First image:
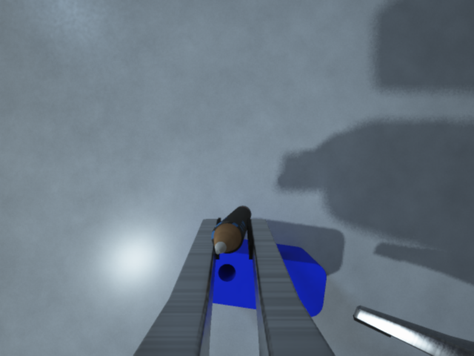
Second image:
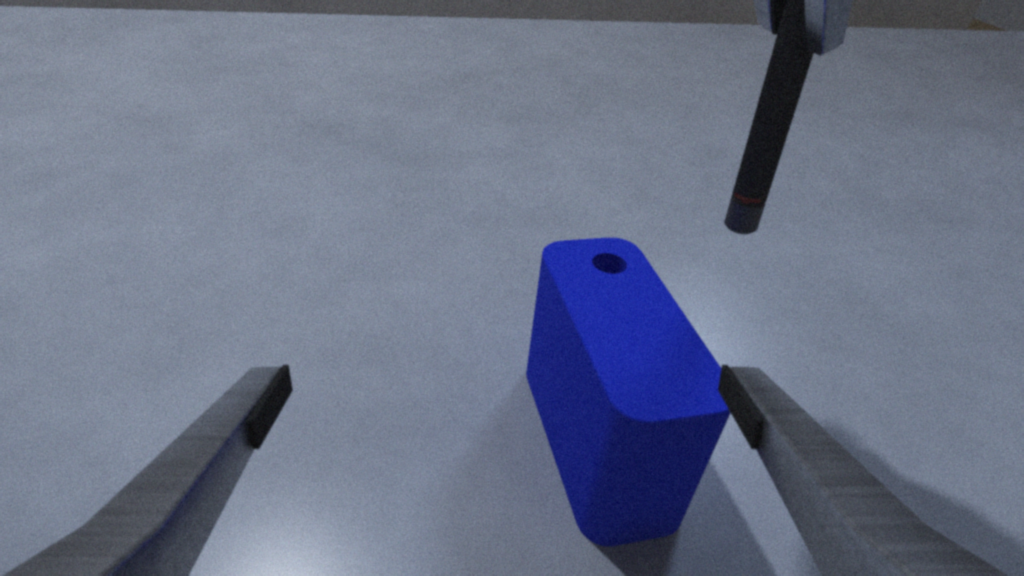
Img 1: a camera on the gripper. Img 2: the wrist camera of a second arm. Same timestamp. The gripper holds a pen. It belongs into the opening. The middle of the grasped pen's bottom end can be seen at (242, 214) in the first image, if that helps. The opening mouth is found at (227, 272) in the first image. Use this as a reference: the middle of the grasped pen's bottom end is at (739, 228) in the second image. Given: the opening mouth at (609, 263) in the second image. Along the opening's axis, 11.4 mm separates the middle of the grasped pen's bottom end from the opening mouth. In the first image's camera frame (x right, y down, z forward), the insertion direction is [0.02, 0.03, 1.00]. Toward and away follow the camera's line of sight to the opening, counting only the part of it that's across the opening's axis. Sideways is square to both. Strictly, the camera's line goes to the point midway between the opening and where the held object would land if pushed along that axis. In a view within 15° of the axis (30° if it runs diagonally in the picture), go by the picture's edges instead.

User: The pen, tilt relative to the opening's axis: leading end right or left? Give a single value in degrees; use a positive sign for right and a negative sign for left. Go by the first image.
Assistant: 4

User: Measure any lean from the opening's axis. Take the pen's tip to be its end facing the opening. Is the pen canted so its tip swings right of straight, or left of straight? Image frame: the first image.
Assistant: Right

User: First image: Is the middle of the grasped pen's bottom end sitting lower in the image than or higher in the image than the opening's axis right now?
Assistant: Higher

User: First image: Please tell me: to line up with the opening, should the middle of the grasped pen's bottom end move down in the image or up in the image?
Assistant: Down

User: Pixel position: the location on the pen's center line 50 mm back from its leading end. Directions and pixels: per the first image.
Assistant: (234, 226)

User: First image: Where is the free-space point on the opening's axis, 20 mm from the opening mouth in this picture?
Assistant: (225, 284)

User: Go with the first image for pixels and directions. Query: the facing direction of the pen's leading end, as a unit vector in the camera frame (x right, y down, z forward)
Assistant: [0.08, 0.03, 1.00]

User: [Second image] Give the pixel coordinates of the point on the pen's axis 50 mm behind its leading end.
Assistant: (798, 31)

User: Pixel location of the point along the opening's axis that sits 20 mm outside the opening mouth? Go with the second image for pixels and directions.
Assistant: (623, 199)

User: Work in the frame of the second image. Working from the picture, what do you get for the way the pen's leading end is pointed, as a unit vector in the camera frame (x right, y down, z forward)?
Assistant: [-0.05, 0.82, 0.57]

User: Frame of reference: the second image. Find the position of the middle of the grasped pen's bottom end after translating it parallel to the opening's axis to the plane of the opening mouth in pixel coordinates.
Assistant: (727, 262)

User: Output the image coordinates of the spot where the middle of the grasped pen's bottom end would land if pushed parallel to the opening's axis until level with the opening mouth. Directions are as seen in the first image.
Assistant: (242, 212)

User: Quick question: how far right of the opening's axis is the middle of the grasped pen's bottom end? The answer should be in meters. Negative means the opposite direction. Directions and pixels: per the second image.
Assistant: 0.0303

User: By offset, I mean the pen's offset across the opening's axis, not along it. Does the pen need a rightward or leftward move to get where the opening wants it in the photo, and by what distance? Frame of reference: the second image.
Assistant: Leftward, 30.3 mm
